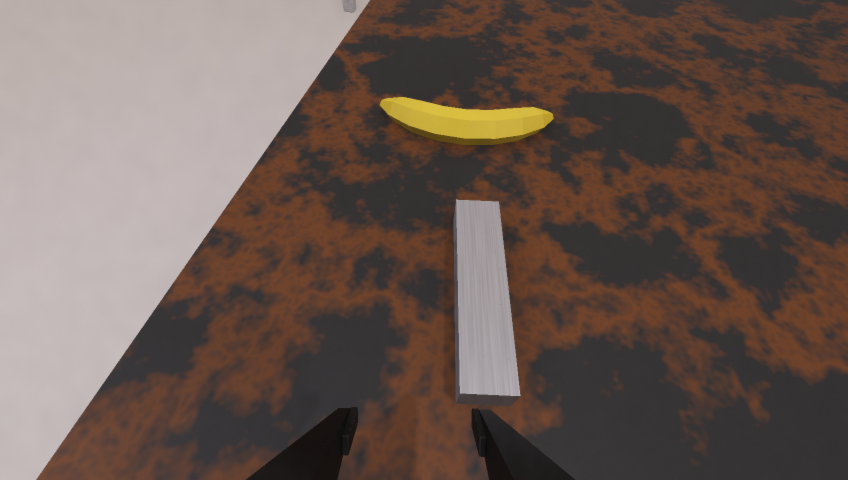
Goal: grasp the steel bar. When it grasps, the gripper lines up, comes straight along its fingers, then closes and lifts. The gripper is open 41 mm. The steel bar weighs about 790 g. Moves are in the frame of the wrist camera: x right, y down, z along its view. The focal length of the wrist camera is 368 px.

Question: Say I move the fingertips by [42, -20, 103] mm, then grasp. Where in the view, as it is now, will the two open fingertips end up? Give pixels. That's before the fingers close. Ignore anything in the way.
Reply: [451, 307] and [515, 308]

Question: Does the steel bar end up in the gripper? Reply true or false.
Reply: true

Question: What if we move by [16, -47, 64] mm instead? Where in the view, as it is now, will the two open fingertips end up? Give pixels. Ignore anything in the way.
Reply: [408, 269] and [485, 271]

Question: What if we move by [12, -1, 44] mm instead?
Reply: [399, 369] and [484, 370]
